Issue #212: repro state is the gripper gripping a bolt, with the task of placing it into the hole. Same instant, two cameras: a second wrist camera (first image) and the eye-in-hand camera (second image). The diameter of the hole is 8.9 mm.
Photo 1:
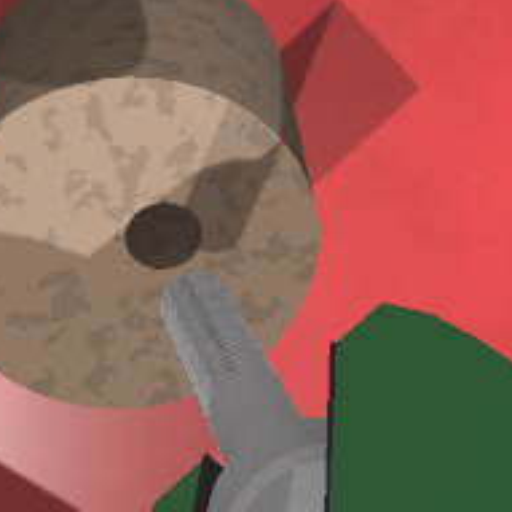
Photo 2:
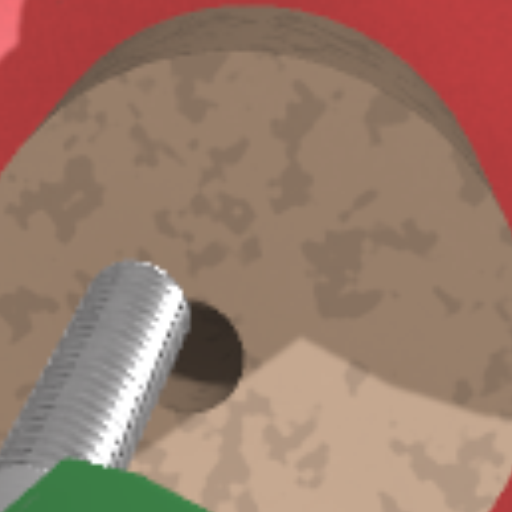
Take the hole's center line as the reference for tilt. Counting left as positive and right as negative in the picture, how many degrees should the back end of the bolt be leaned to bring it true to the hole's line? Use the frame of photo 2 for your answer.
-5°
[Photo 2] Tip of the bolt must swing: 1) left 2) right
1
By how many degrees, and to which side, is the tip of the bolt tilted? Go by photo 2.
5° to the right
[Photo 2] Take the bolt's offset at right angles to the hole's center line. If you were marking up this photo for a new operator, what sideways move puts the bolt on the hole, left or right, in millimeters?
Right, 4 mm
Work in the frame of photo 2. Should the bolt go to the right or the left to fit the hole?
It should go to the right.
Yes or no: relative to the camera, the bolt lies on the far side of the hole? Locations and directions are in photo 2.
No
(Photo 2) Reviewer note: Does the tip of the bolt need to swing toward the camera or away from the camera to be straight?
The tip needs to swing 17° away from the camera.
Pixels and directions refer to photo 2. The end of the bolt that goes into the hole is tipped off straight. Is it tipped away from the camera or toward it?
toward
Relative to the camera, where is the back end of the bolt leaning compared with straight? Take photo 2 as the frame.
Away from the camera
